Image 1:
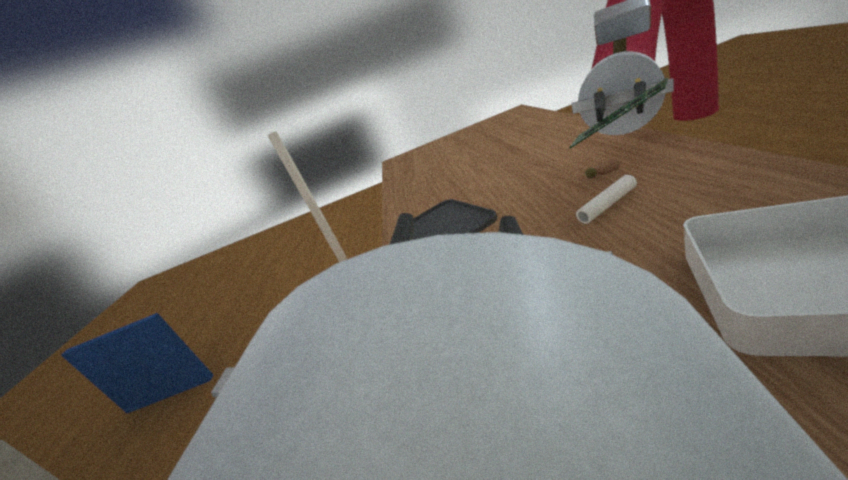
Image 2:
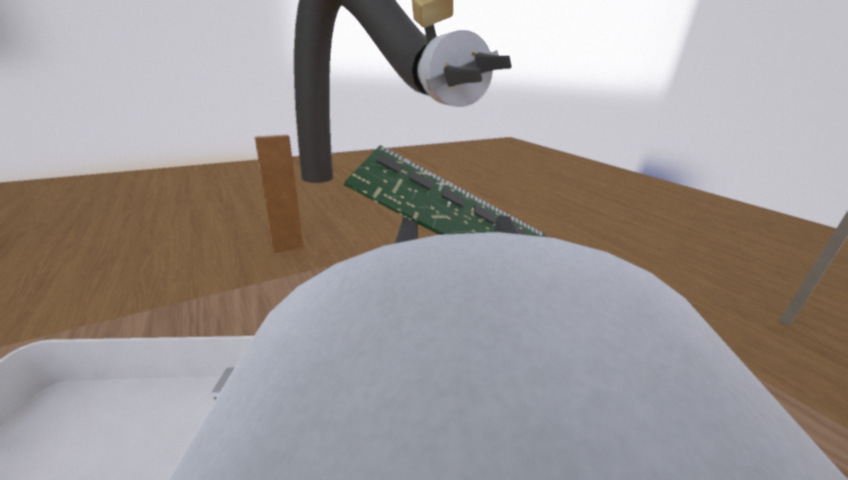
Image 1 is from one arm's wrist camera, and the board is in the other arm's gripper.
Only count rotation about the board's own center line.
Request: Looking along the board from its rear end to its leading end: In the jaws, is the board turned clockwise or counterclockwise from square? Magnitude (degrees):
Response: clockwise, 26°
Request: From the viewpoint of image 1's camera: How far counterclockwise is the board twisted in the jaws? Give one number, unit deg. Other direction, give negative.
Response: 26
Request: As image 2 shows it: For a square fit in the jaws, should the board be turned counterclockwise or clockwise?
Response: counterclockwise
